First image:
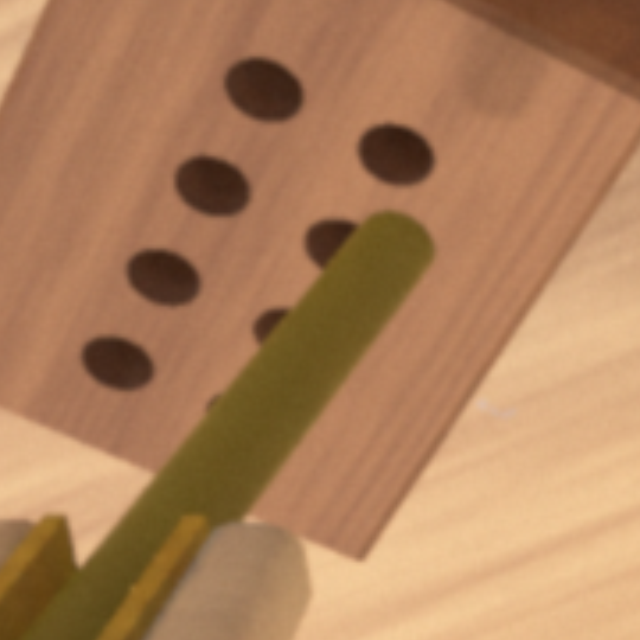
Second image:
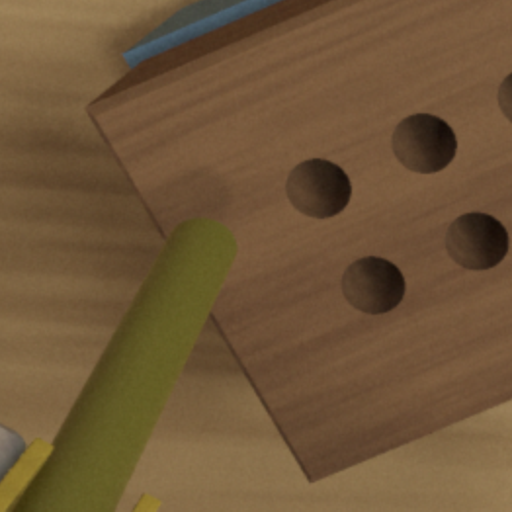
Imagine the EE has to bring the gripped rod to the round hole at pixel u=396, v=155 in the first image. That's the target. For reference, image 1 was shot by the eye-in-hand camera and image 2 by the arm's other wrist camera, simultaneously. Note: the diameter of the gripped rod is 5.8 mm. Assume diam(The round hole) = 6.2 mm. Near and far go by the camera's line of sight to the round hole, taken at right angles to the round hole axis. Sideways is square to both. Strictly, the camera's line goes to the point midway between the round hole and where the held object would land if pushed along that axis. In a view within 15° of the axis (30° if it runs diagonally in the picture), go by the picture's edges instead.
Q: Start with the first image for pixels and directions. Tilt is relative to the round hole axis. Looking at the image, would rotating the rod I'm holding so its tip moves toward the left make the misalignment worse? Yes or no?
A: No

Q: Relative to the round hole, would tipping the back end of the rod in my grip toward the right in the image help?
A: Yes

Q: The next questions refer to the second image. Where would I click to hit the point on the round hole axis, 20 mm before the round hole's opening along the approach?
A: [251, 284]

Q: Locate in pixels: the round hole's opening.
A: [318, 188]

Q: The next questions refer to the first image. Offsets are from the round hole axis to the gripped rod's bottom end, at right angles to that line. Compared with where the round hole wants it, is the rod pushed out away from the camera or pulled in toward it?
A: Pulled in

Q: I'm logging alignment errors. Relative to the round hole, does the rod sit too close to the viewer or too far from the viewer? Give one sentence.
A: It sits too close to the viewer.

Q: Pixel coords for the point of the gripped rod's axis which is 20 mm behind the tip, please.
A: [252, 430]

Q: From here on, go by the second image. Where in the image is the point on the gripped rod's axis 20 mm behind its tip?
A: [128, 388]

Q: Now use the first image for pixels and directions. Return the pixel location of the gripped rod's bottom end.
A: [397, 243]

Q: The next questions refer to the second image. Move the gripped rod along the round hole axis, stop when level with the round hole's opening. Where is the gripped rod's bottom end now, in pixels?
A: [255, 181]

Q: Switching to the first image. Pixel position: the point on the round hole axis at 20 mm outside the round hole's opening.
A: [300, 321]

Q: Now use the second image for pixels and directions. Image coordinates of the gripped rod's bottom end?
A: [202, 247]

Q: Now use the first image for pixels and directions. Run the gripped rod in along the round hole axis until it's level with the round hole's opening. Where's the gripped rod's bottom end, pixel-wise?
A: [458, 129]

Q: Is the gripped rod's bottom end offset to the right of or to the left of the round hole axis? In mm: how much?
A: 3 mm right

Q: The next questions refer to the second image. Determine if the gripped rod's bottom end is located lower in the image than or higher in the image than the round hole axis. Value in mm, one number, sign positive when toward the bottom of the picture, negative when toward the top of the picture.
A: -1

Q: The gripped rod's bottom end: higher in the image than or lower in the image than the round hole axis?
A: Higher

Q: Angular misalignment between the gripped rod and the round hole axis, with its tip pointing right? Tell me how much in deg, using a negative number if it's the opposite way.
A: -3.8

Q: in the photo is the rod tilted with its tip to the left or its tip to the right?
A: left
